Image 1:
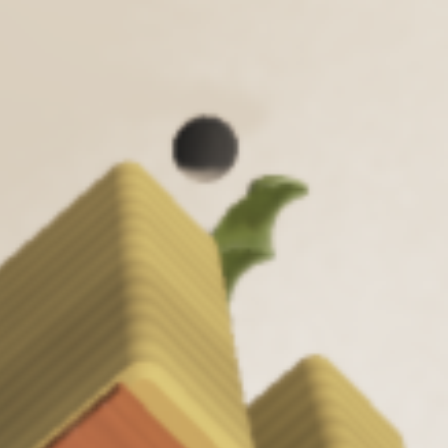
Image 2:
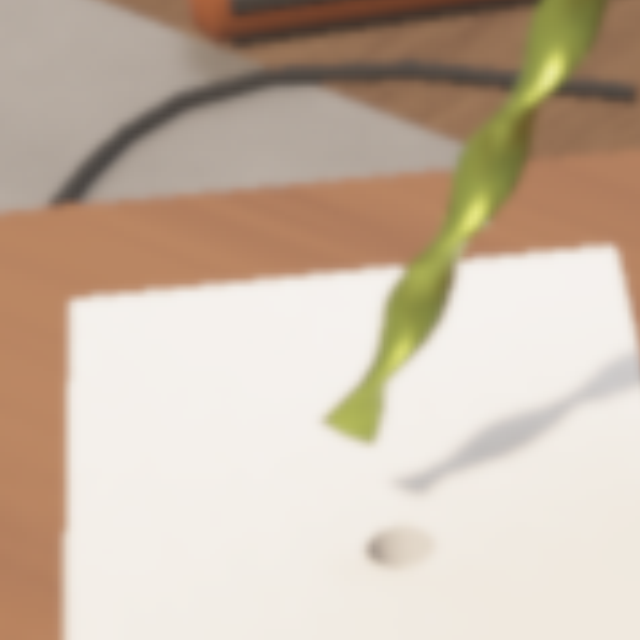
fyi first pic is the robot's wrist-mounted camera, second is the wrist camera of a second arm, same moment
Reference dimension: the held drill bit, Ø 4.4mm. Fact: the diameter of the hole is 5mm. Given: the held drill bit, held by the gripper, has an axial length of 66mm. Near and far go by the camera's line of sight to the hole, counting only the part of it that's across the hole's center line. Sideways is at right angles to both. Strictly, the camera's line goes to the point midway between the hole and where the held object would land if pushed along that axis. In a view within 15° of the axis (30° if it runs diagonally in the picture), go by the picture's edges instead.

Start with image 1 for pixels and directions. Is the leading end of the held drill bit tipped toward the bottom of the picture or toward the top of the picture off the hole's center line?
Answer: Up
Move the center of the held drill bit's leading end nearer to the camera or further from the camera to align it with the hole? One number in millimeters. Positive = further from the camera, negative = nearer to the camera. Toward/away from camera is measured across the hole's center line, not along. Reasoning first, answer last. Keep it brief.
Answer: Image 1: leading end at (278, 188), hole at (205, 149)
Image 2: leading end at (347, 433), hole at (399, 546)
Let g be the gap along the axis, d the offset away from image 1's camera, and s the offset downward in image 1
s ≈ -0.3 mm
In image 1 it looks 5.7 mm out along the axis: 0.28 g + 0.96 d = 5.7
In image 2 it looks 8.0 mm out along the axis: 0.8 g + 0.4 d + 0.45 s = 8.0
Solving: g = 8.4 mm, d = 3.5 mm
Answer: -3.5
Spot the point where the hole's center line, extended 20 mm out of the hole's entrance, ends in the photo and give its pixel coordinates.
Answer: (279, 194)
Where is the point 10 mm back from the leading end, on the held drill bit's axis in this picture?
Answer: (242, 247)
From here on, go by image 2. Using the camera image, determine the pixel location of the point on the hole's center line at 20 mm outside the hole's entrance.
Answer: (377, 303)
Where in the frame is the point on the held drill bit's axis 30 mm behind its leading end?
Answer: (549, 55)
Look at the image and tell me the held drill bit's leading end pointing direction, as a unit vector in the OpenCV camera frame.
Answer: [-0.46, 0.83, 0.31]
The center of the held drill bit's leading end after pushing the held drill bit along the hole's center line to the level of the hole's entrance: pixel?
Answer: (357, 531)
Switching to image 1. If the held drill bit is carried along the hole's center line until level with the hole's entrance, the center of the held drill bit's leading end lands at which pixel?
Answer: (247, 169)
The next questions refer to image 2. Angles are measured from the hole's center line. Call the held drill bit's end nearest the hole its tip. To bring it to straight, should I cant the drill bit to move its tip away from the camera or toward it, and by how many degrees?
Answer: Tip away from the camera, 10°
